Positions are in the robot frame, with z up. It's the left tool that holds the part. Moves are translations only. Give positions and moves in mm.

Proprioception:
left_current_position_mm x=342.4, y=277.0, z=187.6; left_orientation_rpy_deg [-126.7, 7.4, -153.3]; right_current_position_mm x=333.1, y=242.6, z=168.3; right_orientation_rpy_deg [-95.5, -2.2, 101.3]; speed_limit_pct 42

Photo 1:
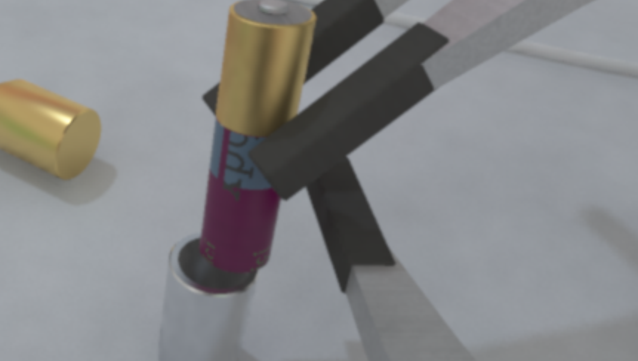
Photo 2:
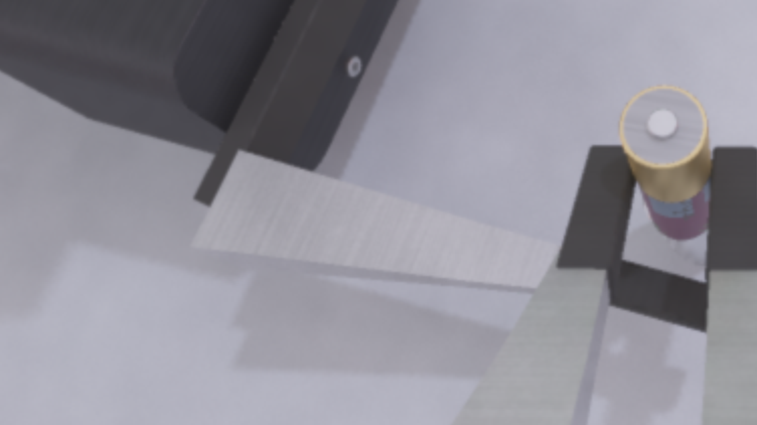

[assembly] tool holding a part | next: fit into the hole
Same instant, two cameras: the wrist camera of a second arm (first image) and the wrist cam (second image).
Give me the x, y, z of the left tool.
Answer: x=342.4, y=277.0, z=187.6
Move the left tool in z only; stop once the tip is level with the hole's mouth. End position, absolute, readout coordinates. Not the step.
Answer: x=342.4, y=277.0, z=186.3
